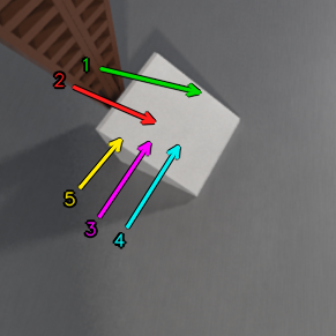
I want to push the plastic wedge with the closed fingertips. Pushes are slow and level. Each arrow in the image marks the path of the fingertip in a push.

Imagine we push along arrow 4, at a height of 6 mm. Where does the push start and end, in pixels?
From (127, 226) to (178, 147)

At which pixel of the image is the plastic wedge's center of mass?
(166, 124)

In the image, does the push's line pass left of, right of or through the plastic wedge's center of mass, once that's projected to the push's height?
Right of it

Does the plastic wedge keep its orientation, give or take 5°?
No
